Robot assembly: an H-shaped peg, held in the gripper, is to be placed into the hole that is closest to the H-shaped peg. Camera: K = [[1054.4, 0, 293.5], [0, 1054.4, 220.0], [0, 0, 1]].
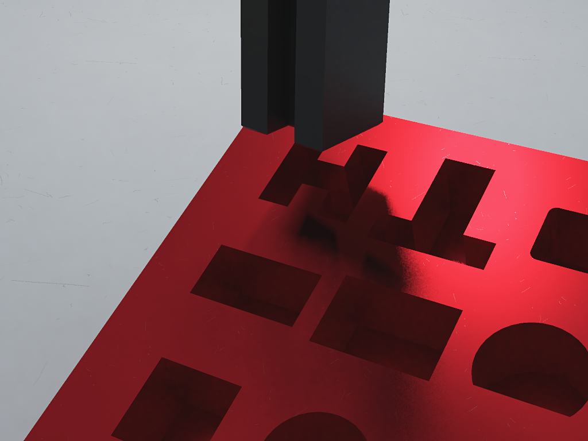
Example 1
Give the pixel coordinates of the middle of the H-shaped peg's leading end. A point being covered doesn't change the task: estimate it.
(312, 126)
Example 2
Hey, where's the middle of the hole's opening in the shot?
(323, 174)
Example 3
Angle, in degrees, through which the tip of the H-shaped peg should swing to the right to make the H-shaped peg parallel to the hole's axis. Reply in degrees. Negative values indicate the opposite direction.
14
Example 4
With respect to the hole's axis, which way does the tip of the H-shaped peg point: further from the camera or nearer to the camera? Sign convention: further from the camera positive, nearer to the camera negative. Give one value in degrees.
-22
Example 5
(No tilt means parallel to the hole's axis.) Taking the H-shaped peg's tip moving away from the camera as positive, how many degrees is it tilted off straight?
-22°
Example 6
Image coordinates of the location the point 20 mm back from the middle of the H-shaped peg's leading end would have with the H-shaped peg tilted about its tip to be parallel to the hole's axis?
(303, 88)
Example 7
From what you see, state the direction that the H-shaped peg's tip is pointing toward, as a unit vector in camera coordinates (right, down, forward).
[-0.02, 0.90, 0.44]
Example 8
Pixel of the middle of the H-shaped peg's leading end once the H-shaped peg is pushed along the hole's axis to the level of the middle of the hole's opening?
(323, 172)
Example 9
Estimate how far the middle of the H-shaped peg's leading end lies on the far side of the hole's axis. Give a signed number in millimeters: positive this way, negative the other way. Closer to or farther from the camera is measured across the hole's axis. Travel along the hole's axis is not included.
1.1
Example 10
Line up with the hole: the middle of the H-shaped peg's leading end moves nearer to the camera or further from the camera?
Nearer
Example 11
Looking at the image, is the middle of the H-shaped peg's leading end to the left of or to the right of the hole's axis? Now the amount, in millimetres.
0.3 mm right
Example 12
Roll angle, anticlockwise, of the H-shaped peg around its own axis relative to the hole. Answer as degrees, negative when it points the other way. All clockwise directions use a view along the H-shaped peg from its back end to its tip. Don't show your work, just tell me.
-9
